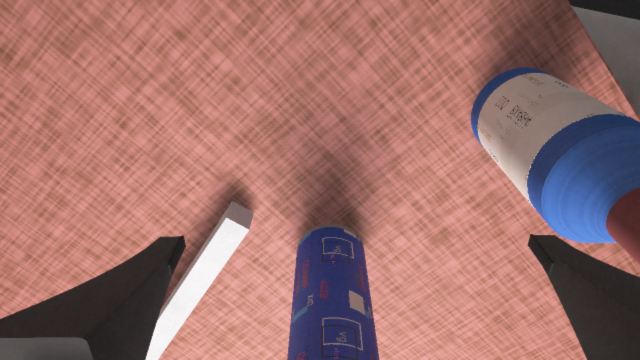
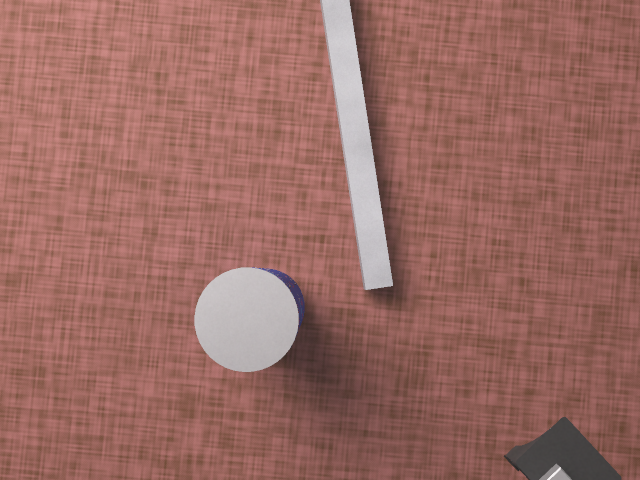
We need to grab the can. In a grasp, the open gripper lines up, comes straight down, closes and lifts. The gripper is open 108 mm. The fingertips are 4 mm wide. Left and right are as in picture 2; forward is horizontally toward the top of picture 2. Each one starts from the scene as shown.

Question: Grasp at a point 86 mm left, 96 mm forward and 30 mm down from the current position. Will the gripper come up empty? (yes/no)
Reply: yes

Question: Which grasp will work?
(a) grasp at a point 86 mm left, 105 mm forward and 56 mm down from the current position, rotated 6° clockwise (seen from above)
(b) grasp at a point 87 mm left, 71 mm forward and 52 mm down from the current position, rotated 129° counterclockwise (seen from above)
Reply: (a)

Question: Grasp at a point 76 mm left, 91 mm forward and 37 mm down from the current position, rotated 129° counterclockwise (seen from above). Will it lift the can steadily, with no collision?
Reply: Yes.

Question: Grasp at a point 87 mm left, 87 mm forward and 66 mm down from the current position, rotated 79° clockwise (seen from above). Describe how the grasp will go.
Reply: It's held firmly, and lifts cleanly.

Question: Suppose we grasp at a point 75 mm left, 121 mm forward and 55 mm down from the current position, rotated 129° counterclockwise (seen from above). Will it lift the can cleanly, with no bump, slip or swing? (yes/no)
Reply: no

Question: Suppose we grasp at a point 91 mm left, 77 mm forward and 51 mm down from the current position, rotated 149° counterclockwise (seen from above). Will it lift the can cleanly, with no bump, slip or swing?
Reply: No.

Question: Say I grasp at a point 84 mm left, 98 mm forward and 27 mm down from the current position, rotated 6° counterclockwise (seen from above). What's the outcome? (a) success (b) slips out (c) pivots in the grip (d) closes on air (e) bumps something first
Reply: d

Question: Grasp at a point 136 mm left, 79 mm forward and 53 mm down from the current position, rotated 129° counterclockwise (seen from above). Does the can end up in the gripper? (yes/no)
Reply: no

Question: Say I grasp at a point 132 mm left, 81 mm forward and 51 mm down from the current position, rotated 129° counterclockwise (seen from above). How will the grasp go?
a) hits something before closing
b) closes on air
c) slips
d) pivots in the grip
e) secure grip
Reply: a

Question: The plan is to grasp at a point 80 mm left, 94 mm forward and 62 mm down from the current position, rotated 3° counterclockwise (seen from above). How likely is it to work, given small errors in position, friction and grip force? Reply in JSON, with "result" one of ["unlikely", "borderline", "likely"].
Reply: {"result": "likely"}
